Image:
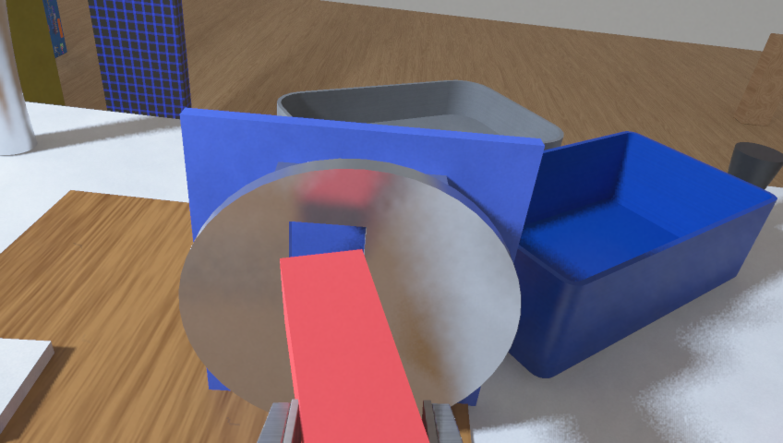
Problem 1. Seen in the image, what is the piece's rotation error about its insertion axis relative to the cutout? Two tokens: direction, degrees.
anticlockwise 3

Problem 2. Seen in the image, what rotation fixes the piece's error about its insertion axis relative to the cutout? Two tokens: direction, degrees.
clockwise 3

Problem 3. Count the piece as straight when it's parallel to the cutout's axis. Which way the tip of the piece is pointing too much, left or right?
It points too much to the left.

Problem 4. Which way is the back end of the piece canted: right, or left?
It's canted right.

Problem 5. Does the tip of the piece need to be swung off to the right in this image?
Yes.
